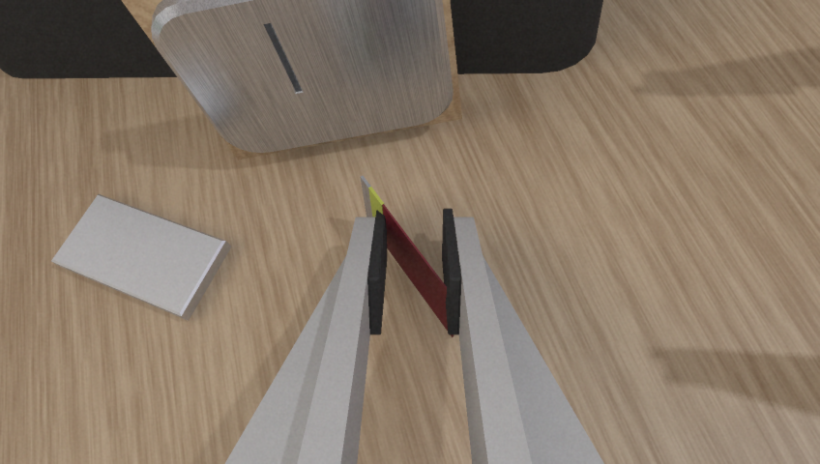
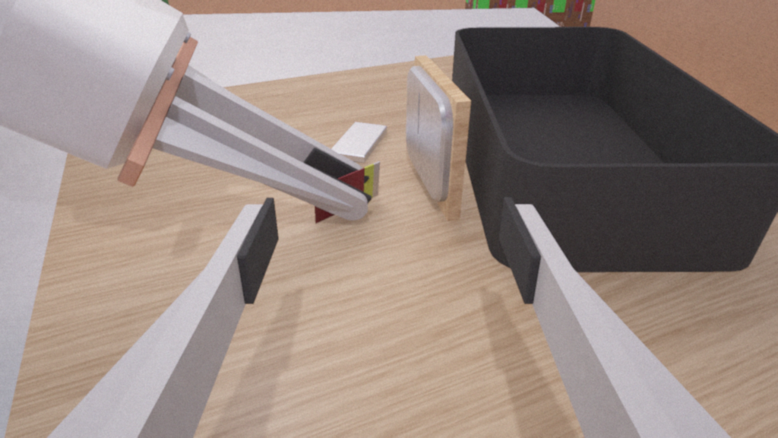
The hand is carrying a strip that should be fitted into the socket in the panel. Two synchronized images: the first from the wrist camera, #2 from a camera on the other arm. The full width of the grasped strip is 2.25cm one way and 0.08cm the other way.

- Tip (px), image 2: [378, 178]
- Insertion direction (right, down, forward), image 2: [0.97, -0.13, 0.18]
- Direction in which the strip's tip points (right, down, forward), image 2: [0.77, -0.39, 0.51]
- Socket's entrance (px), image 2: [418, 114]
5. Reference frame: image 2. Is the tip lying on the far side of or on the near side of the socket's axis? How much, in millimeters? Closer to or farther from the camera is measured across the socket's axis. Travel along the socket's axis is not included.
Far side, 3.0 mm
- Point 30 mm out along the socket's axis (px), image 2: [363, 120]
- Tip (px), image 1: [365, 200]
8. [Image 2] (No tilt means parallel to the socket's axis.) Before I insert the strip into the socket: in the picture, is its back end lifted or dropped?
Dropped
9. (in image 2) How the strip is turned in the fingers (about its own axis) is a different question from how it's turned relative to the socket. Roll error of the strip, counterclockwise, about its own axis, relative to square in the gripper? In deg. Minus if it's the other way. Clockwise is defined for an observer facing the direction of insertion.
1
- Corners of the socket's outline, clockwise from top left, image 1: [263, 25], [270, 24], [301, 91], [296, 92]
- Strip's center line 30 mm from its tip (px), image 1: [428, 286]
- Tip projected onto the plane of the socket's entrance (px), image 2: [422, 173]
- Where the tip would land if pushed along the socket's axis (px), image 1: [358, 125]
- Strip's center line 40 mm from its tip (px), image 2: [316, 206]
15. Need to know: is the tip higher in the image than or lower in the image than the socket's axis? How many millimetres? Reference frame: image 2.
Lower, 31.6 mm
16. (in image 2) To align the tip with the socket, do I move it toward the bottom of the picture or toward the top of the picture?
Up
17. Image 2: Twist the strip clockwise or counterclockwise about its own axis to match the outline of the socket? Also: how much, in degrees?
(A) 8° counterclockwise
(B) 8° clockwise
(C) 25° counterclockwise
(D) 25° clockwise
A
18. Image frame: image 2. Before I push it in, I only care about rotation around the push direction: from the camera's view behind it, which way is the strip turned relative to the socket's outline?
Clockwise
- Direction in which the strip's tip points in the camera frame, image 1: [-0.55, -0.72, 0.41]
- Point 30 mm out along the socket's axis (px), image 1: [286, 164]
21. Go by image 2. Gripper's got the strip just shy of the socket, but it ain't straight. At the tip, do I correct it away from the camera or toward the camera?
Toward
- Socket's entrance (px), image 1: [284, 61]
